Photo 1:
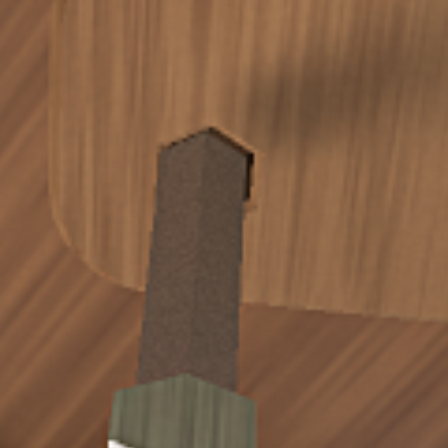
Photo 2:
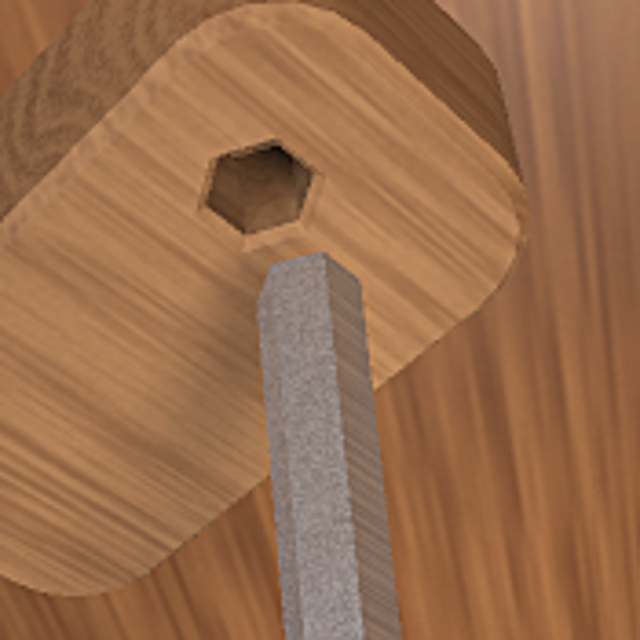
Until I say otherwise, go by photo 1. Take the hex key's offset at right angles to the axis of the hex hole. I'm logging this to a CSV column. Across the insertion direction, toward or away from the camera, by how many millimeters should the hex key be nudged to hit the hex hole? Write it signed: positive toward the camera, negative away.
-3.9
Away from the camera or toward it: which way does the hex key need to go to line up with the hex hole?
away
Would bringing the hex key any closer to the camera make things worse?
Yes
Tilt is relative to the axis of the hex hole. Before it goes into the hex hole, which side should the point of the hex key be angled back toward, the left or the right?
It should be angled back toward the right.
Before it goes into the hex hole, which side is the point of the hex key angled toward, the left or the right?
It's angled toward the left.
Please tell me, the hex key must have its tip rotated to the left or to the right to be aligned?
To the right.
